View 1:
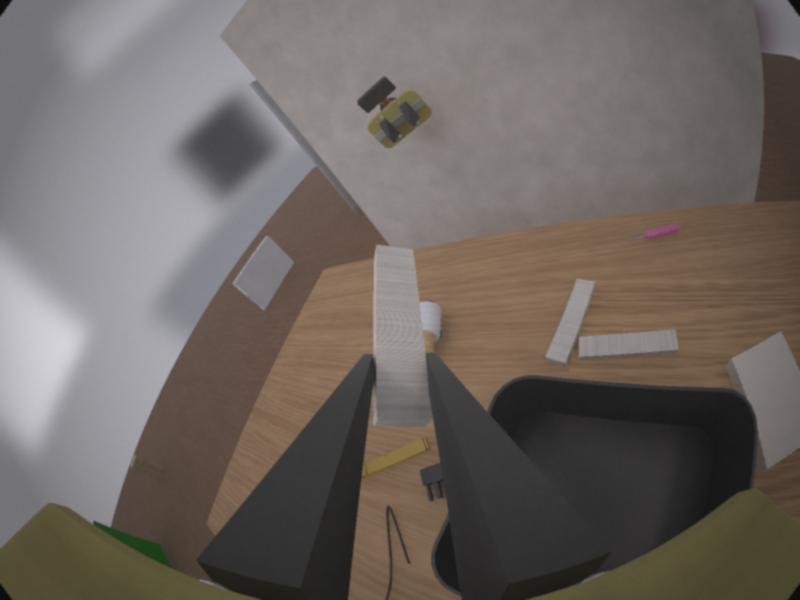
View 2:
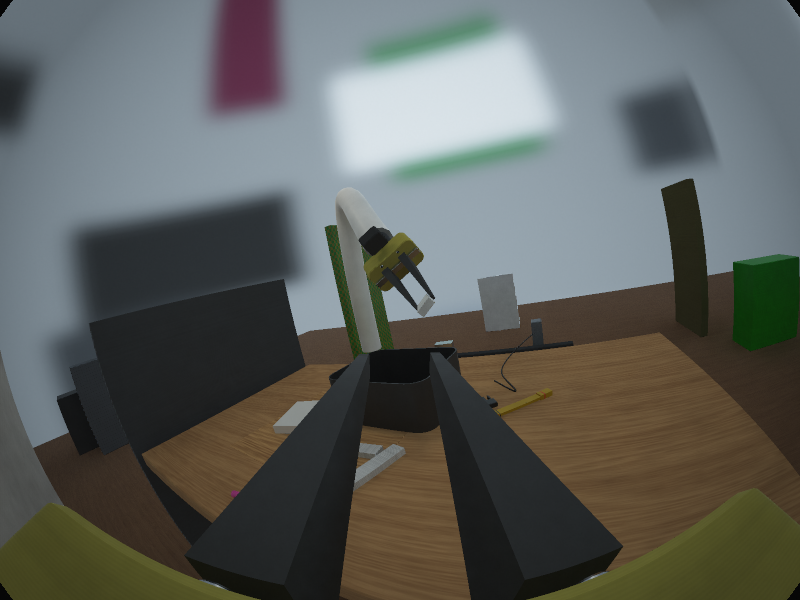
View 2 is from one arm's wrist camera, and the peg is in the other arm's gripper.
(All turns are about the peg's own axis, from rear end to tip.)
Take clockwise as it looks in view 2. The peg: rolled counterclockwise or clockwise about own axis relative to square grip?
Counterclockwise

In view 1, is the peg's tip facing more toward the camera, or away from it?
Away
